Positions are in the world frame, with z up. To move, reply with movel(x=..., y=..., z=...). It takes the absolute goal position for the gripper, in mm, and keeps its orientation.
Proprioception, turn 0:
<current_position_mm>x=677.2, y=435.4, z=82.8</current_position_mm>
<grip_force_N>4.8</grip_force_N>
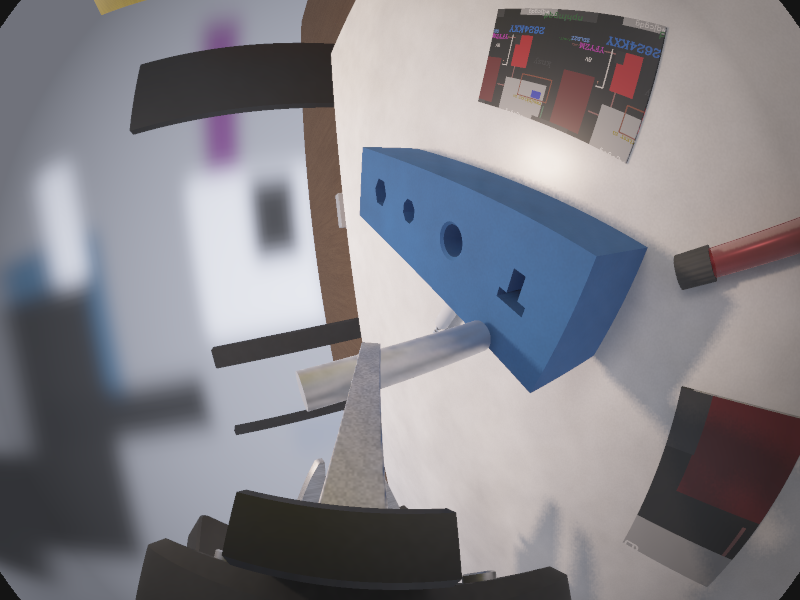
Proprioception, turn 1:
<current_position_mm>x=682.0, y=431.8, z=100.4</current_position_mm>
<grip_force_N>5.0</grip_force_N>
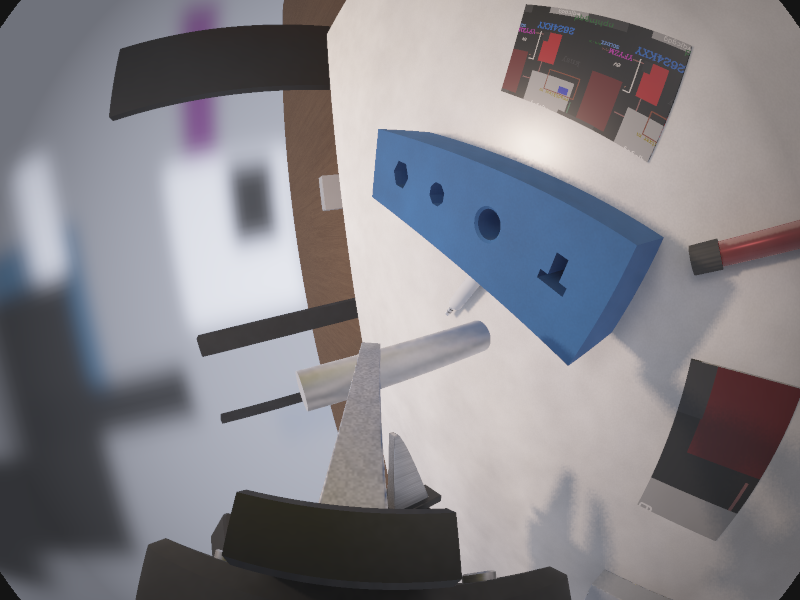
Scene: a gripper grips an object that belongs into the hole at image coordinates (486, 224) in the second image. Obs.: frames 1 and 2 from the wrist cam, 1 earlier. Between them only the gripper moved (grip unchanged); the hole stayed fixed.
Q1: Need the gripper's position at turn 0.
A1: x=677.2, y=435.4, z=82.8
